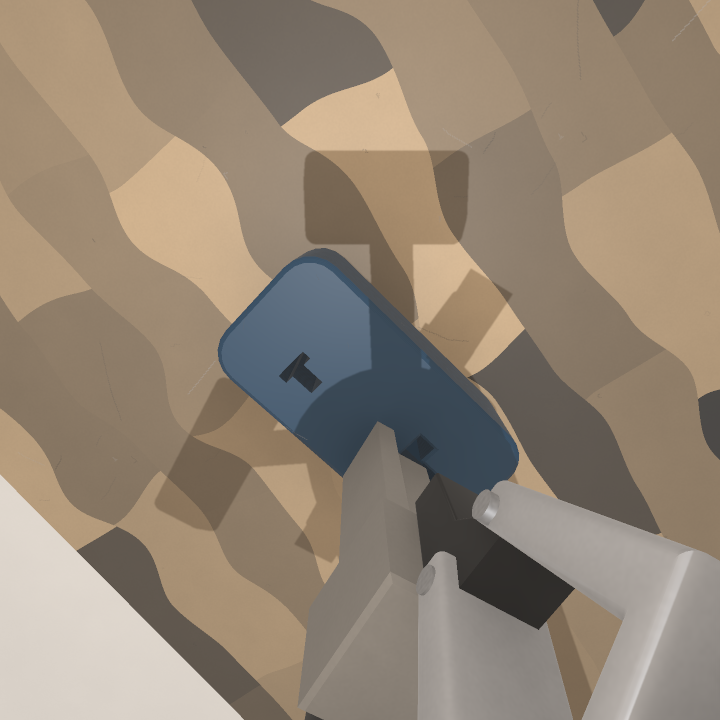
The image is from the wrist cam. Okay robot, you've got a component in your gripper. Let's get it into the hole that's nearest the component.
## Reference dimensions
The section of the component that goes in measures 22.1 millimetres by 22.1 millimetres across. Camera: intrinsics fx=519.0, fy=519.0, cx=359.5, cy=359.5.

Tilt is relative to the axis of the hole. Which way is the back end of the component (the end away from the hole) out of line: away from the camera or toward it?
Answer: Toward it

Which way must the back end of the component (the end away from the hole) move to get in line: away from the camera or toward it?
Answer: Away from the camera

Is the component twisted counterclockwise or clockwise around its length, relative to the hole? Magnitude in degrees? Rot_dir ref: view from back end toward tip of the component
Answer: counterclockwise, 14°

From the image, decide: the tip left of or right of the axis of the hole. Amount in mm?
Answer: left, 9.3 mm

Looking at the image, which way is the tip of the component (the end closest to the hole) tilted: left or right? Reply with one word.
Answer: left

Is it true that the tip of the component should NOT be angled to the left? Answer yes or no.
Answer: yes

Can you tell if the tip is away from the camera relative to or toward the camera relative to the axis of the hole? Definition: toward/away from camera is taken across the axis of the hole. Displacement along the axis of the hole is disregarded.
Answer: toward

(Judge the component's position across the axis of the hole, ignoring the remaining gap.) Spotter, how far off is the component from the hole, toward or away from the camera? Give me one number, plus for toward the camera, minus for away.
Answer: +7.9 mm
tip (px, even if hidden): (389, 463)
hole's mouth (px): (419, 481)
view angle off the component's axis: 26°
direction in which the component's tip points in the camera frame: [-0.01, -0.24, 0.97]
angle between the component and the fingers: 4°
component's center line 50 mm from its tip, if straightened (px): (395, 562)
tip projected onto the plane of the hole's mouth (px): (389, 462)
